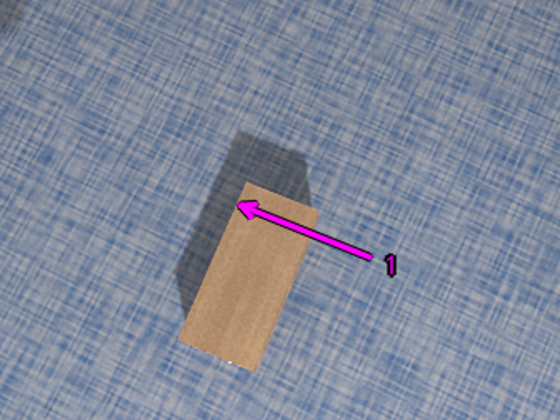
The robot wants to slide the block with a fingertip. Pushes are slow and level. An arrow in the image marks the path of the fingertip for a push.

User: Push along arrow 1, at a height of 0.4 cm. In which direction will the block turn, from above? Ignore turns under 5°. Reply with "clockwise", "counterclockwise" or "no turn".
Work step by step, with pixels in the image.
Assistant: The push goes from [369, 257] to [240, 205].
In the image, it goes mostly left.
The center of mass is at [251, 281]. Projected to the push's height, it's at [252, 285].
The push's line passes above the center of mass.
Pushing left, above the center of mass, turns it counterclockwise.
Answer: counterclockwise
